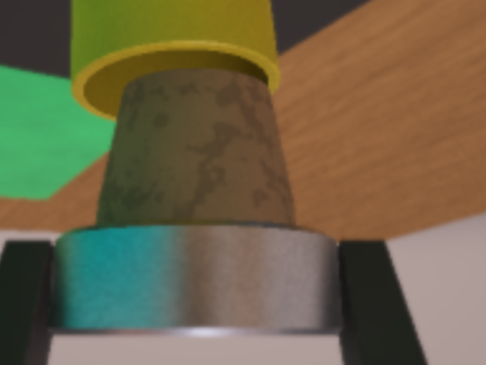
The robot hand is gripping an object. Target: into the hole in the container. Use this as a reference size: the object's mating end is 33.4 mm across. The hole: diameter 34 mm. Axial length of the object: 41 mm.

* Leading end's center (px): [196, 94]
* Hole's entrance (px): [176, 90]
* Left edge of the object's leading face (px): [123, 94]
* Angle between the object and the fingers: 27.7°
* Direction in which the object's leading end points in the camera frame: [0.00, -0.93, 0.37]
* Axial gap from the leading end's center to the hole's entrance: 1 mm
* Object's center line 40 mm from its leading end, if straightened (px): [213, 328]
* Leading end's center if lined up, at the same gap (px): [177, 97]
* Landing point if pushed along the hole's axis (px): [196, 87]

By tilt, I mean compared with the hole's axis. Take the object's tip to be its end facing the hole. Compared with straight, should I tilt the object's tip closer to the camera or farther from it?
Farther from the camera.

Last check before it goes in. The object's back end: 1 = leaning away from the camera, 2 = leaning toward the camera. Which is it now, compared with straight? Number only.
1

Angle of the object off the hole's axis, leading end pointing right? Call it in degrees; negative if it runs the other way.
4.2

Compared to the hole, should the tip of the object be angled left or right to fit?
Left.
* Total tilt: 5.5°
